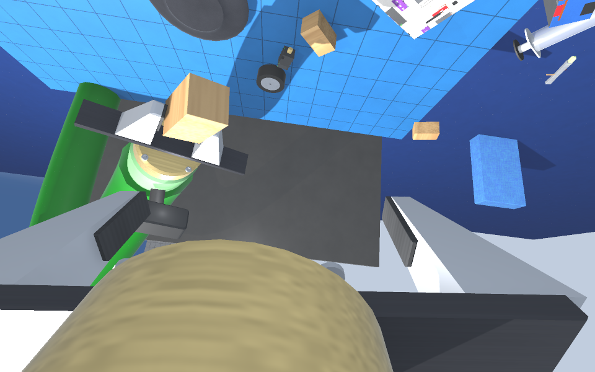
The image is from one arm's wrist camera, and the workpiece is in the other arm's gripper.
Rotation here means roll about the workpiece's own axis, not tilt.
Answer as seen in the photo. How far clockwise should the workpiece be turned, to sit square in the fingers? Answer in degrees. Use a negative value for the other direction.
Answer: 10
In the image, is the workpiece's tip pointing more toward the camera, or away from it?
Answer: Toward
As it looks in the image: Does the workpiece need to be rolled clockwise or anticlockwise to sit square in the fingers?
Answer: Clockwise
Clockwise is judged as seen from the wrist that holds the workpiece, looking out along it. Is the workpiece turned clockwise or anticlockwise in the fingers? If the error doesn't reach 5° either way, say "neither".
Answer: Clockwise
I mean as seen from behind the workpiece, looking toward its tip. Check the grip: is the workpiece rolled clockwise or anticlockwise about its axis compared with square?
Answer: Clockwise
